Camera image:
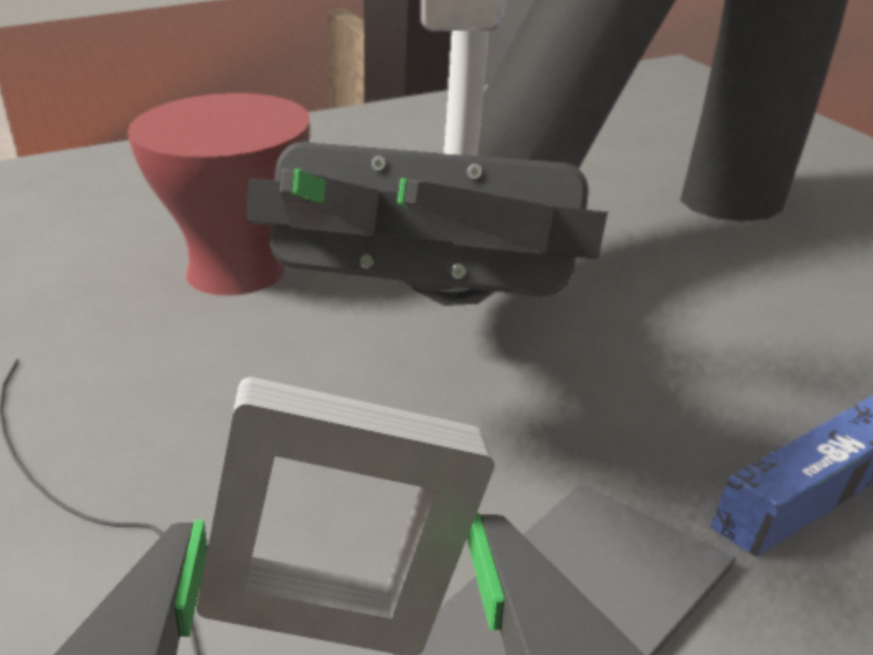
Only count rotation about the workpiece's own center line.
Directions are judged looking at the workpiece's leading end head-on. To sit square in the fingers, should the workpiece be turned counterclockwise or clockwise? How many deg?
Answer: clockwise, 15 degrees
